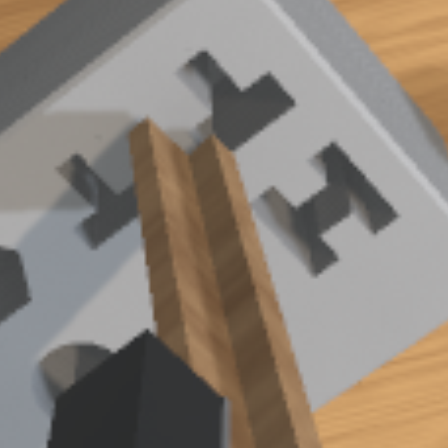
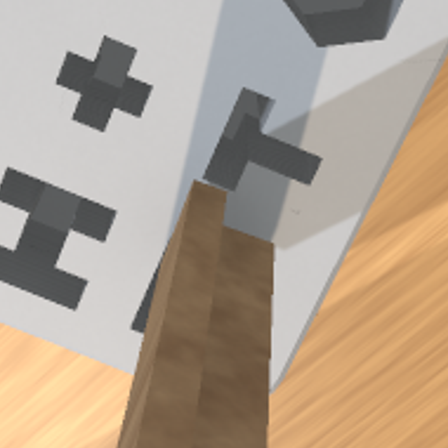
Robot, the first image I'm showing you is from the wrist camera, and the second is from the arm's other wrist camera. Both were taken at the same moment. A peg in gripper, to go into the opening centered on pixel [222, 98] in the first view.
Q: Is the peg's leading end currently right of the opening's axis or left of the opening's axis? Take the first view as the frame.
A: Left
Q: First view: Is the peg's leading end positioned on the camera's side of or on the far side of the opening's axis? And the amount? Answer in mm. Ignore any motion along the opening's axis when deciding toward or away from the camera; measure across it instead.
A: 7.2 mm to the far side
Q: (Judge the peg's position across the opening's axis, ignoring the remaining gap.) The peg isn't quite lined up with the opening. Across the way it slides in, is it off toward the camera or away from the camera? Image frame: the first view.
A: away
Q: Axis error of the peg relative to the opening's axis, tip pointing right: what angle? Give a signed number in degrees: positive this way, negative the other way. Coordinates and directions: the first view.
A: -5
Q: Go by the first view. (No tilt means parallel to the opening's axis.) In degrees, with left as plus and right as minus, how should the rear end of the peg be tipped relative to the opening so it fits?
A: +5°
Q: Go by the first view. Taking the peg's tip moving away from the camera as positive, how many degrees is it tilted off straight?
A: 2°
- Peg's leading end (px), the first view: (168,153)
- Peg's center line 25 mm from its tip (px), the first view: (186,240)
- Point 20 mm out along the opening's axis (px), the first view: (228,167)
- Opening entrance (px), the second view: (199,303)
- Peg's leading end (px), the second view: (223,237)
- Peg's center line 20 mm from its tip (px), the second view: (213,309)
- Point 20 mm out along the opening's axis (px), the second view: (196,370)
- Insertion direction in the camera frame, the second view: [0.07, -0.34, 0.94]
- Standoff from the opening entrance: 1.7 mm
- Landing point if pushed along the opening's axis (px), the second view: (223,232)
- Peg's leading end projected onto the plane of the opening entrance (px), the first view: (168,147)
